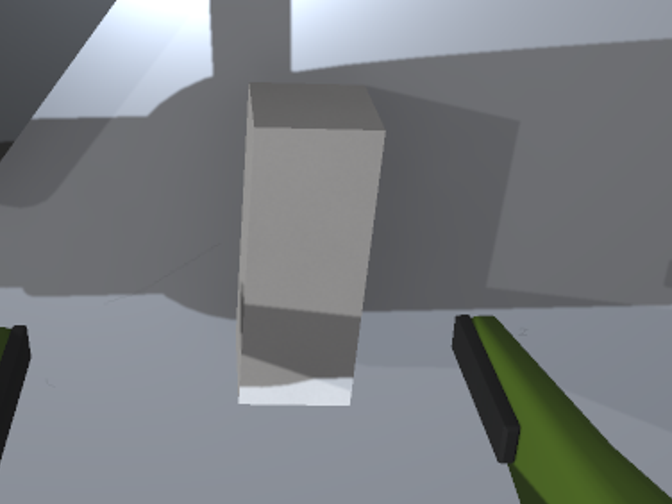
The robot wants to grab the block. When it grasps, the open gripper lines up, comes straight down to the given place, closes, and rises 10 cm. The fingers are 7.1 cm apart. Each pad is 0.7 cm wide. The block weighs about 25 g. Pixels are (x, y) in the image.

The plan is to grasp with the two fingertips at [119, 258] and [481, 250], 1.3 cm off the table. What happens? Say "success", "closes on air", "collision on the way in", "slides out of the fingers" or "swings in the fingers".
success
